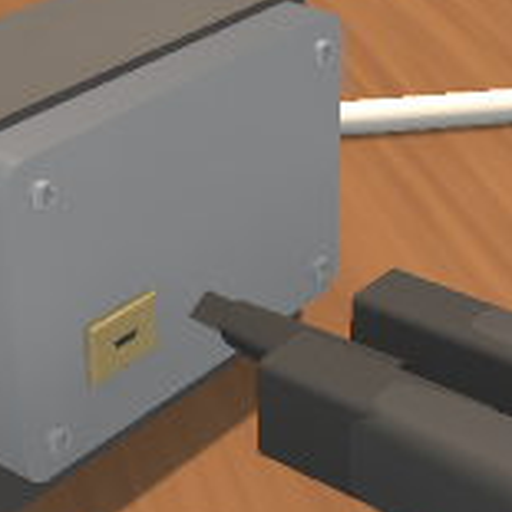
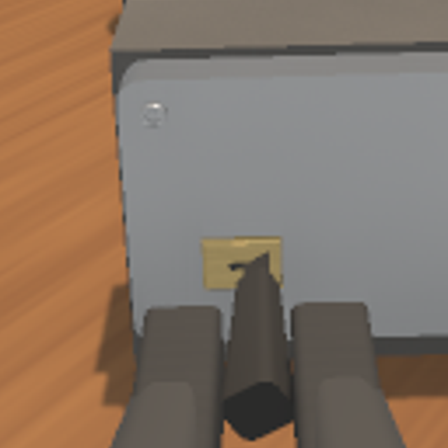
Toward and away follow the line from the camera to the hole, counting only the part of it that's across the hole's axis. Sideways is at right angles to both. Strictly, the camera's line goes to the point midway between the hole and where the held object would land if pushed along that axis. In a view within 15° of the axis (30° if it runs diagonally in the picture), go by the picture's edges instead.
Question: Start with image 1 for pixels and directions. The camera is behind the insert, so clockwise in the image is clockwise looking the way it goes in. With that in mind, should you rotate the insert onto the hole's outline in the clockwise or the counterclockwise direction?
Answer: Rotate it in the clockwise direction.
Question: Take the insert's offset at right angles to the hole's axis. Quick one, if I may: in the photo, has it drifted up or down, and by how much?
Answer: Up, 7.9 mm
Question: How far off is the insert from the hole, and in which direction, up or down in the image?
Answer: 7.9 mm up
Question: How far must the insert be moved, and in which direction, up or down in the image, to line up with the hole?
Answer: 7.9 mm down
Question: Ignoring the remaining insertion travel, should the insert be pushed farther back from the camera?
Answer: Yes.
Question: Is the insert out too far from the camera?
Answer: No
